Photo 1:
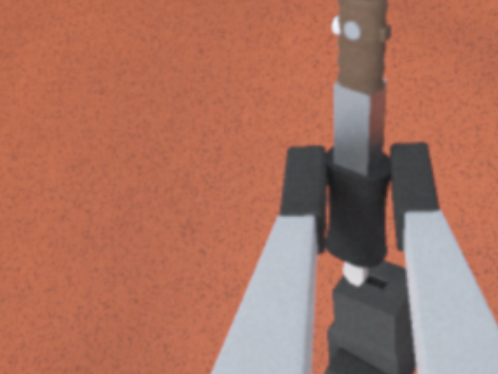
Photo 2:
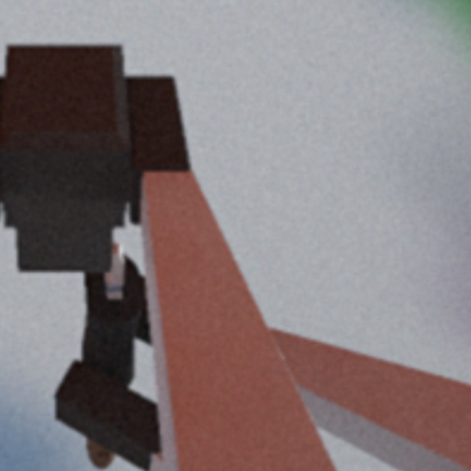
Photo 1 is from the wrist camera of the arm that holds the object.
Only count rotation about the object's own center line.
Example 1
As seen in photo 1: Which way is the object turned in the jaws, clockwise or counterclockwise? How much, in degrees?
Clockwise, 31°

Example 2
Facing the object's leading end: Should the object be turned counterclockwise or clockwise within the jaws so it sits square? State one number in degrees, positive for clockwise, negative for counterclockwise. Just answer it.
31

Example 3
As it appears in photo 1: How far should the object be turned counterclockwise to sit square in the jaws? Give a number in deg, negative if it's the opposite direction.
31

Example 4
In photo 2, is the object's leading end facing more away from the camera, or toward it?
Toward

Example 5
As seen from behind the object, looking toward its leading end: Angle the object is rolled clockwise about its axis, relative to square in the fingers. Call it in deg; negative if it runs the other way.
31
